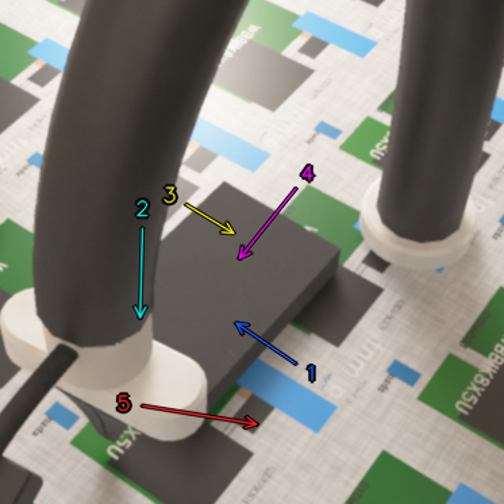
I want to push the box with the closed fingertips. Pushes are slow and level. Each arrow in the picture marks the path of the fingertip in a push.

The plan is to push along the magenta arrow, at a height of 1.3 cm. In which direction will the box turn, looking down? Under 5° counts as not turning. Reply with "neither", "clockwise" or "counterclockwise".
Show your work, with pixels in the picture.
The push goes from (295, 188) to (239, 258).
In the picture, it goes mostly down.
The center of mass is at (209, 296).
The push's line passes through the center of mass.
Pushing down, through the center of mass, slides it with almost no turn.
Answer: neither
